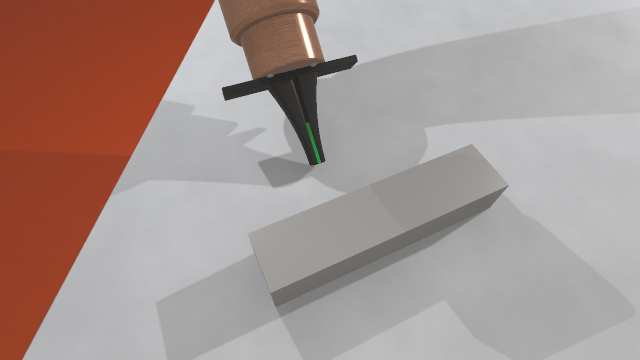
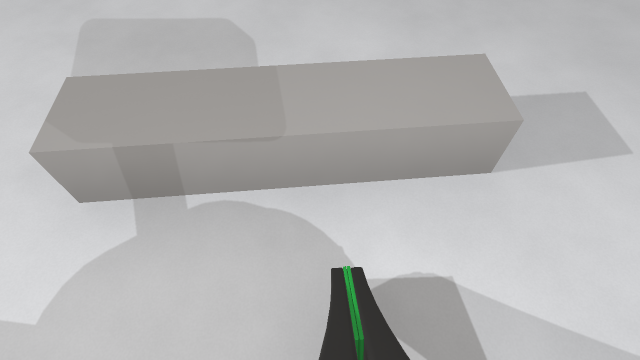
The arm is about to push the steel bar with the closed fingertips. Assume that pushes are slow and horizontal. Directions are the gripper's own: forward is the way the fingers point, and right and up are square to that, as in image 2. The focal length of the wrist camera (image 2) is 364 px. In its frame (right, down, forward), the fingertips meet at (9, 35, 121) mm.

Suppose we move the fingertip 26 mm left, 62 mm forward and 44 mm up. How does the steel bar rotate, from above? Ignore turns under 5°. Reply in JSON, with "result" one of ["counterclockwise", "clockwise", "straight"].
{"result": "straight"}

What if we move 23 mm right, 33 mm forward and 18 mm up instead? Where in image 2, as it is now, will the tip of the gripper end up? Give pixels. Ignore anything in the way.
(395, 196)
